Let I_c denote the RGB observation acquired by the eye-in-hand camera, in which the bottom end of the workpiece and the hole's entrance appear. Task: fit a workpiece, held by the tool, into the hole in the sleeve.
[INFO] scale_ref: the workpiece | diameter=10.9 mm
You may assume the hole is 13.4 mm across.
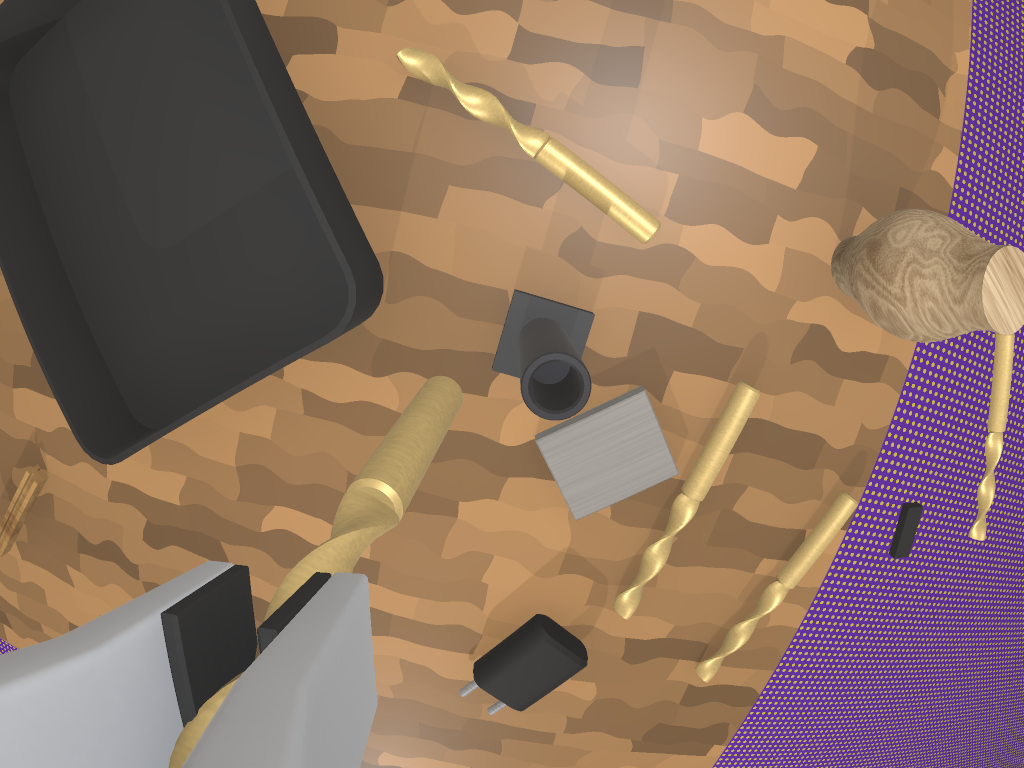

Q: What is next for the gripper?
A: Swing the workpiece's rear end 7° to the right and 7° toward the top of the picture, pivoting on its leading end. Move the workpiece 29.1 mm to the right. Then guide it straight in.
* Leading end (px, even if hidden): x=443, y=394
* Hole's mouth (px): x=556, y=387
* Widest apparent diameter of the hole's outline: 51 px
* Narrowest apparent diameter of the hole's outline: 49 px
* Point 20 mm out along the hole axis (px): x=562, y=409
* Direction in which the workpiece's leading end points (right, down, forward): [0.13, -0.36, 0.92]
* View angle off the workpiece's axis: 26°
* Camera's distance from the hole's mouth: 15.2 cm
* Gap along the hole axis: 5.7 mm
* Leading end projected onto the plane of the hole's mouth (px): x=445, y=388
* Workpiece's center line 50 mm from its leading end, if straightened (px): x=410, y=470
